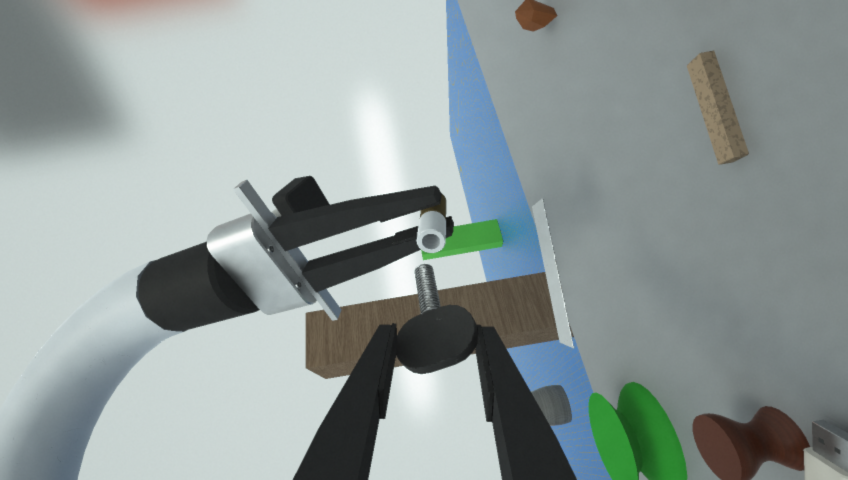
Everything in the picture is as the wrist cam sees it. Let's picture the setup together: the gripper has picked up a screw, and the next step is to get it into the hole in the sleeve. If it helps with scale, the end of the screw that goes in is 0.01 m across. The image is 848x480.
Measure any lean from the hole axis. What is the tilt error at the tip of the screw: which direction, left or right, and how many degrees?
Left, 11°
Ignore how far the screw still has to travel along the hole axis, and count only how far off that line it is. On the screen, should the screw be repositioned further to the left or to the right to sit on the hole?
It should be repositioned further to the right.
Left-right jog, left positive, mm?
-2.6 mm
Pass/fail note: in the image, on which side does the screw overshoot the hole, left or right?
Left
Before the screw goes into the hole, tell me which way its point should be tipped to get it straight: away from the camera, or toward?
Away
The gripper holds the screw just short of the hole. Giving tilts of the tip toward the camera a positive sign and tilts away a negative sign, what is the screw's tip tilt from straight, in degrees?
+8°
